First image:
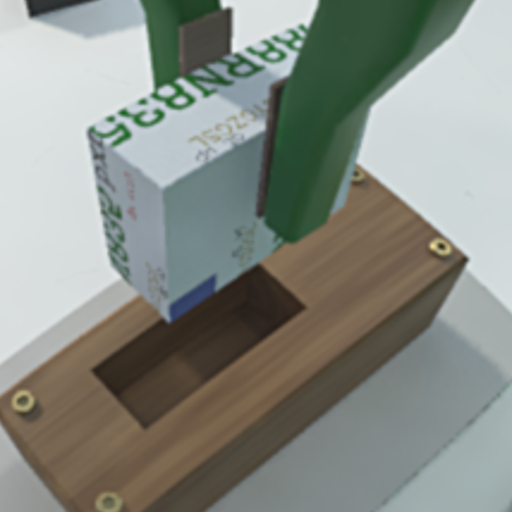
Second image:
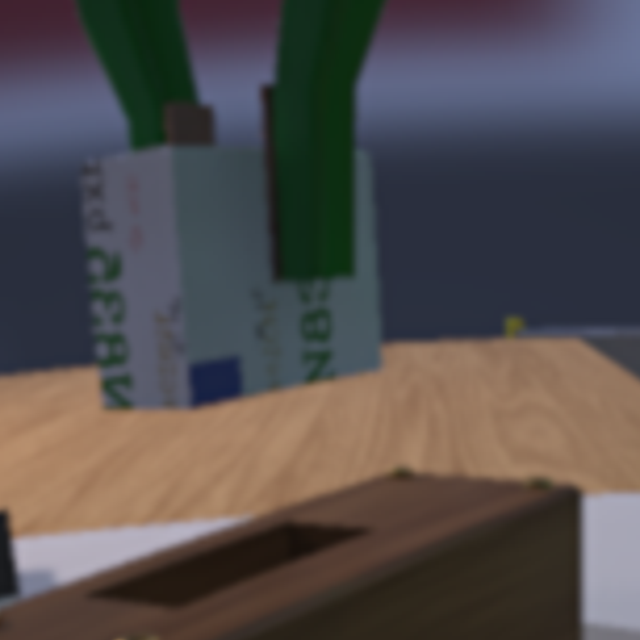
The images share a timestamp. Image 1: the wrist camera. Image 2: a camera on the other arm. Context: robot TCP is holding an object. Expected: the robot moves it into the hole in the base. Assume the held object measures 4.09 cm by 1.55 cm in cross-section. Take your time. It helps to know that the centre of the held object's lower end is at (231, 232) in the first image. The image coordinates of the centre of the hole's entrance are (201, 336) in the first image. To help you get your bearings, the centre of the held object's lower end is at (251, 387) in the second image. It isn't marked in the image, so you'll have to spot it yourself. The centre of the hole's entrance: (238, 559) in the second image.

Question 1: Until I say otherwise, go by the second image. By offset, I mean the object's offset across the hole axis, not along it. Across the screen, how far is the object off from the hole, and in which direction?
3.6 mm to the right

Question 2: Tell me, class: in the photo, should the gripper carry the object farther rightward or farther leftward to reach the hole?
It should carry it farther leftward.

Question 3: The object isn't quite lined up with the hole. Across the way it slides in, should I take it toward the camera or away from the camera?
toward

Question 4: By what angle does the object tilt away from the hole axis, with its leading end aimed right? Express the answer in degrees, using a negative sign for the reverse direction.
0
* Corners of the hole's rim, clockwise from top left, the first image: (89, 370), (251, 255), (308, 307), (144, 430)
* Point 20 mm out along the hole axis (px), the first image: (203, 278)
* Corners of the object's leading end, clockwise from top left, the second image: (102, 410), (298, 370), (382, 370), (191, 410)
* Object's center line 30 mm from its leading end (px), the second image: (235, 169)
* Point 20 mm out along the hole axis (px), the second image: (225, 410)
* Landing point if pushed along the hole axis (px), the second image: (263, 541)
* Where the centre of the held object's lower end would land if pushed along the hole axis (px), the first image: (226, 299)
